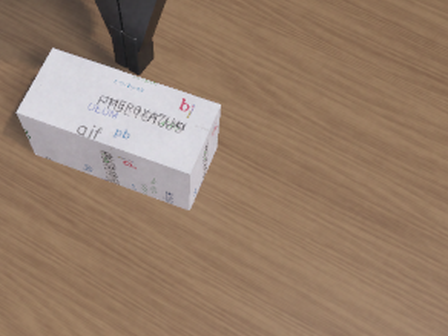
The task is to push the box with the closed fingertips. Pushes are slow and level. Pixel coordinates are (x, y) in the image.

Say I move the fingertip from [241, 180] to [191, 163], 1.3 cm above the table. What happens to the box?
It slides along with almost no turn.

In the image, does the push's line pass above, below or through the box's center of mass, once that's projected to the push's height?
Through it

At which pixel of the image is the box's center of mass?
[122, 131]
